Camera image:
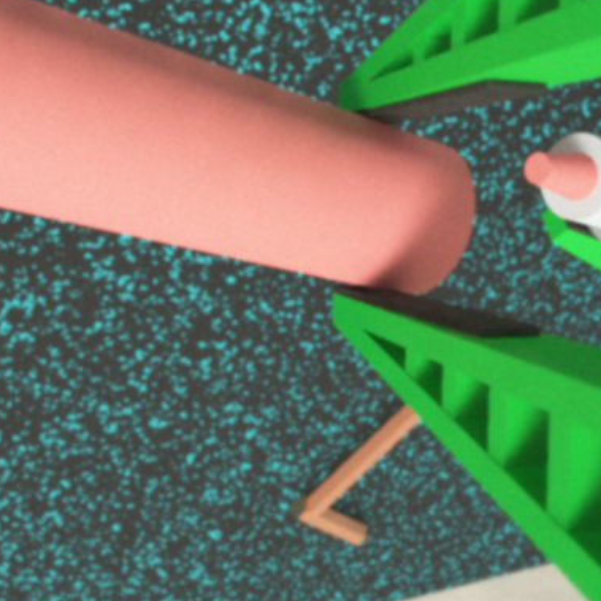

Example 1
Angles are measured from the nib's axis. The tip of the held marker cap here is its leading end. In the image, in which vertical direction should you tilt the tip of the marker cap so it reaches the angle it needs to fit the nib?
Up
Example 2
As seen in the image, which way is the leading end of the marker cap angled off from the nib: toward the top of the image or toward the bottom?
bottom
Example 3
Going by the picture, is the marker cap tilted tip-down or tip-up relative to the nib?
tip-down
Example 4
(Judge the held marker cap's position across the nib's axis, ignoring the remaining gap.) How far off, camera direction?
3.7 mm too close to the camera.
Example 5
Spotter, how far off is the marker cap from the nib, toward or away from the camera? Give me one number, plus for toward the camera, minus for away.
+3.7 mm
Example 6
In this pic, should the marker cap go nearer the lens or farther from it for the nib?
Farther
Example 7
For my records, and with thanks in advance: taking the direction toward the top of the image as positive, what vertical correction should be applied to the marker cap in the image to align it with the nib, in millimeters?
+8.5 mm
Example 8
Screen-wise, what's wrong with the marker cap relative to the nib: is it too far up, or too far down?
It's too far down on the screen.
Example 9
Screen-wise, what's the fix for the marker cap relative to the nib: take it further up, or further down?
Take it further up on the screen.
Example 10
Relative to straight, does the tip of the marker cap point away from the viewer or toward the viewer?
toward
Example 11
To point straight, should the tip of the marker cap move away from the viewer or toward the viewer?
away
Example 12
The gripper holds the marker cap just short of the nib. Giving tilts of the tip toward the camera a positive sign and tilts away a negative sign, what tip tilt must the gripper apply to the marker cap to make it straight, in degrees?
-8.4°
